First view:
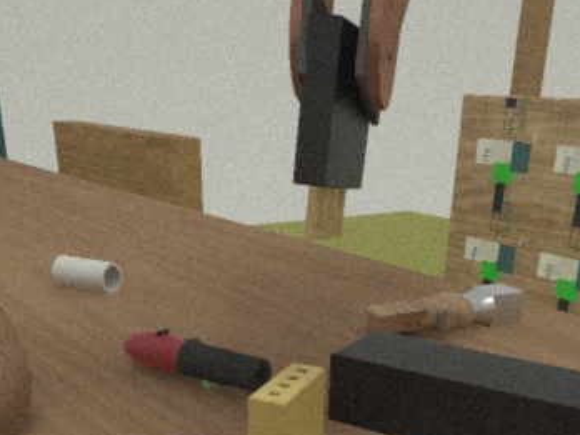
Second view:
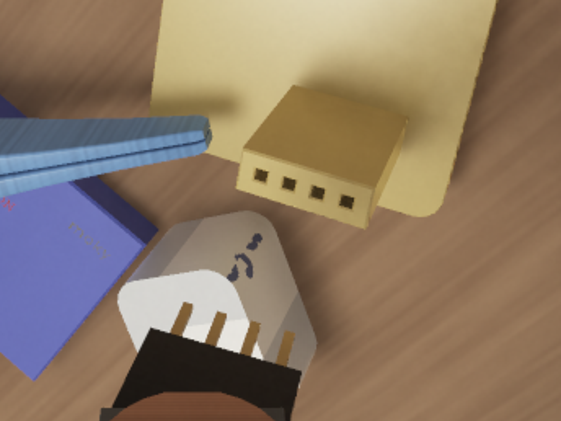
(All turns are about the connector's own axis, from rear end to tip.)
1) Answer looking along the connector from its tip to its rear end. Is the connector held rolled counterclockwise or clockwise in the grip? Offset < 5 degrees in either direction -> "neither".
counterclockwise
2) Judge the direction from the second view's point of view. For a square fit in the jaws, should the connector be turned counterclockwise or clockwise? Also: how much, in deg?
counterclockwise, 8 degrees
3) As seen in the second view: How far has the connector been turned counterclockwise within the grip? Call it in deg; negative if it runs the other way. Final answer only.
-8
